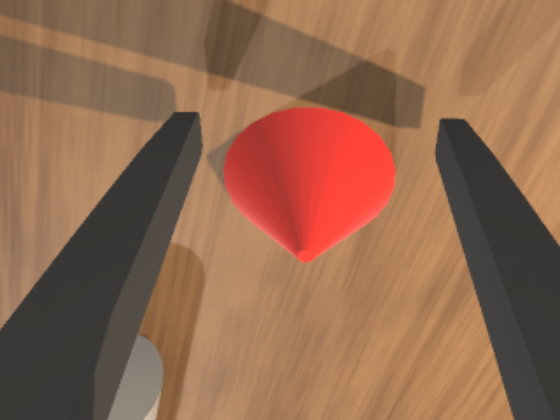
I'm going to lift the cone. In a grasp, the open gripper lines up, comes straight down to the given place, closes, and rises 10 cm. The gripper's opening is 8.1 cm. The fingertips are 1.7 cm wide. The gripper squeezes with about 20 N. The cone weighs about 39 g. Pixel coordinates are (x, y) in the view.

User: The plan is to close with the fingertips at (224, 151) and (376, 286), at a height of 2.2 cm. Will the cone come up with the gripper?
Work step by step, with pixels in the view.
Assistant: Way in: clear.
The fingers overlap it by 1.2 cm from their tips.
They meet a corner or a slope.
That's too steep for friction to hold.
Answer: No.
